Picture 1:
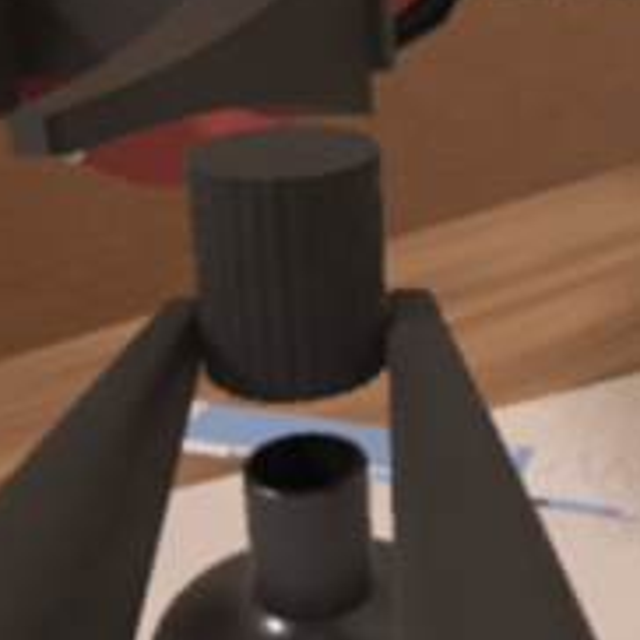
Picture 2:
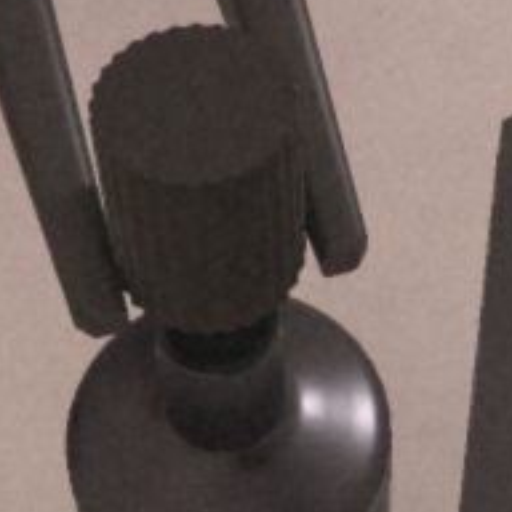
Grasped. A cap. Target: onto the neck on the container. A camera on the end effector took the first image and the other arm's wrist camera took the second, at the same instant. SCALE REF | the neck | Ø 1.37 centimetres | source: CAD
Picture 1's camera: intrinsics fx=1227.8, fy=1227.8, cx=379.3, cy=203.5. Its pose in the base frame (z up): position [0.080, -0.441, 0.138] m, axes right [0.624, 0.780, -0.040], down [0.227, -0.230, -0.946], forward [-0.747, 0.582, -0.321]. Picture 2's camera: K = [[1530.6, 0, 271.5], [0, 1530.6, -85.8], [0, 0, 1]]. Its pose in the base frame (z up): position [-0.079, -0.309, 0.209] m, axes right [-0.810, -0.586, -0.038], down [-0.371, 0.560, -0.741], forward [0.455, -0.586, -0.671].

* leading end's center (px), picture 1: (296, 360)
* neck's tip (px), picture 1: (305, 462)
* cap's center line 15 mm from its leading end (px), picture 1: (287, 225)
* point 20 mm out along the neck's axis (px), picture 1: (293, 289)
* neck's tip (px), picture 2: (216, 318)
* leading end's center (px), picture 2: (210, 250)
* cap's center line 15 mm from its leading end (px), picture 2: (200, 155)
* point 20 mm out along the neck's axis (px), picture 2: (203, 202)
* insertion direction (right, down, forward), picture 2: [0.04, 0.74, 0.67]
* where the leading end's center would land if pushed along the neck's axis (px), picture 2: (217, 318)
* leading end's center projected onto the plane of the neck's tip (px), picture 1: (303, 462)
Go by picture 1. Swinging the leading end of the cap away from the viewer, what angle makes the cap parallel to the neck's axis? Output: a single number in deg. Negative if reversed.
0
